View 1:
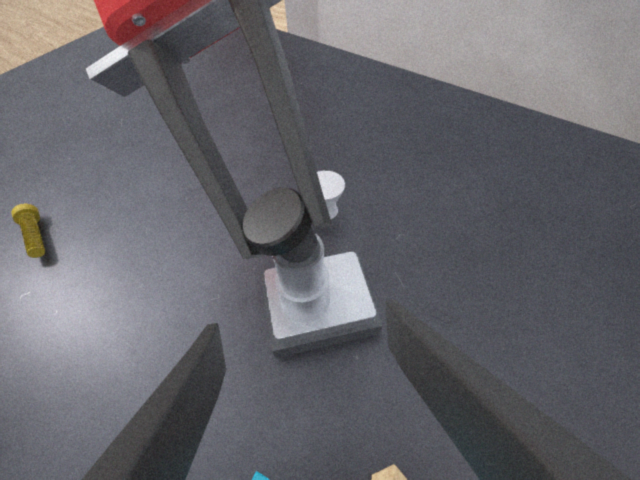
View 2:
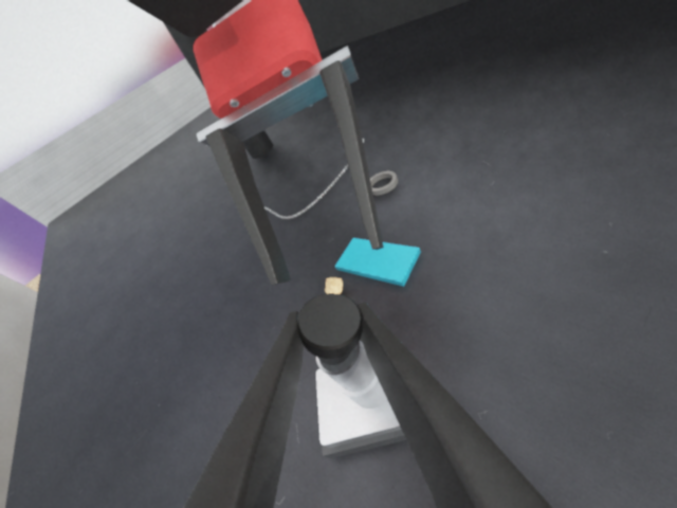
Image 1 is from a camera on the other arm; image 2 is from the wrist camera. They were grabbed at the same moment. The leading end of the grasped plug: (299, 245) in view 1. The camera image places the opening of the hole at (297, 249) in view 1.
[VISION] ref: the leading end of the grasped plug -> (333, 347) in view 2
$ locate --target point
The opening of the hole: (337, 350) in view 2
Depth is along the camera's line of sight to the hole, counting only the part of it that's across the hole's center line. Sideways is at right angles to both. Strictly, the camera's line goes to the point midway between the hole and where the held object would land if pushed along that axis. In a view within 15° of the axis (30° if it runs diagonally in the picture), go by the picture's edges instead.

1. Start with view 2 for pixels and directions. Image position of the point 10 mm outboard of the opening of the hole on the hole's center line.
(328, 341)
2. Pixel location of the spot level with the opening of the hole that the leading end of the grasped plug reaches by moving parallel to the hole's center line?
(335, 350)
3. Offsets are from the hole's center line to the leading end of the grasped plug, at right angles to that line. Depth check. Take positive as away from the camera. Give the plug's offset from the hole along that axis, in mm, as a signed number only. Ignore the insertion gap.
+0.8
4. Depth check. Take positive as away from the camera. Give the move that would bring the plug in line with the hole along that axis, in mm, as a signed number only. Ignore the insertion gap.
-0.8
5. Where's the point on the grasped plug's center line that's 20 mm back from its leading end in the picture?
(330, 323)
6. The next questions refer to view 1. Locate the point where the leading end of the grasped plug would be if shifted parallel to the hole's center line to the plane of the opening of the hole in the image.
(299, 249)
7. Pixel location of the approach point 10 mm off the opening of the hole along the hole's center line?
(295, 235)
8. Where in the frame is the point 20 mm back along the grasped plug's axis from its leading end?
(276, 220)
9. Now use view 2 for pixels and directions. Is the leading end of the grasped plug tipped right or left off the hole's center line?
left
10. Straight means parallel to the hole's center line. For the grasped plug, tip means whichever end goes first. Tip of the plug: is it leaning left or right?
Left.
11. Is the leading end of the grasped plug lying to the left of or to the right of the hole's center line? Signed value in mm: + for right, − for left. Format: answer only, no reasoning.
-0.4
